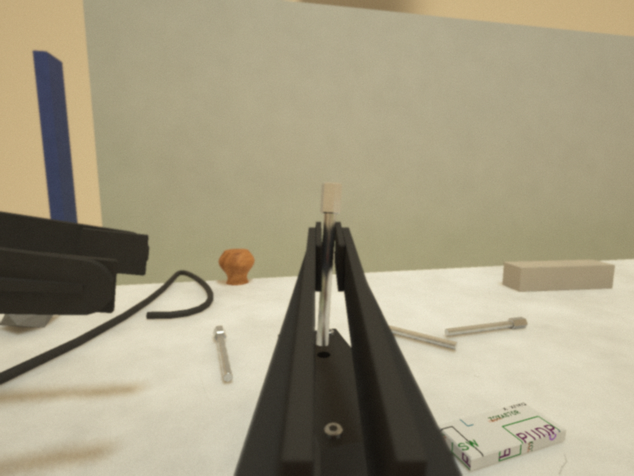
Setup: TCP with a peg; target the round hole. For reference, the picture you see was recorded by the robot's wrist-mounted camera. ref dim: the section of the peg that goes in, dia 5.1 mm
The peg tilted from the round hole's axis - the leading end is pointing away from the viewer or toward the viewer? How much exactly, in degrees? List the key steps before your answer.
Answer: If it were straight, the peg would be seen about 65° from end-on
It's seen about 70° from end-on
Its back end leans 70 - 65 = 5° away from the viewer, so its leading end points toward the viewer
So: 5 degrees toward
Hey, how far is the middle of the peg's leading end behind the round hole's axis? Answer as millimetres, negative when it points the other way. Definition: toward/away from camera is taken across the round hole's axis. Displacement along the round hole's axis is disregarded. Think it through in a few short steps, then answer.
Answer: Leading end at [322, 344], round hole at [323, 354]
Gap along the axis ≈ 6.6 mm
Pushed straight in, it lands at [322, 359]
Its miss has a component of 4.4 px toward the viewer
Scale that way ≈ 1.09 px/mm
Offset = 4.4 / 1.09 = 4.0 mm
So: -4.0
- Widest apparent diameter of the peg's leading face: 12 px
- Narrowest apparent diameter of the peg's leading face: 4 px
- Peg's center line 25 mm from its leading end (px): [325, 286]
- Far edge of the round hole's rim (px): [323, 351]
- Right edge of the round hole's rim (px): [330, 354]
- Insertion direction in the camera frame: [0.00, 0.99, 0.14]
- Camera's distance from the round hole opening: 16.3 cm
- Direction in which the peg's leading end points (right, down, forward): [-0.06, 1.00, 0.05]
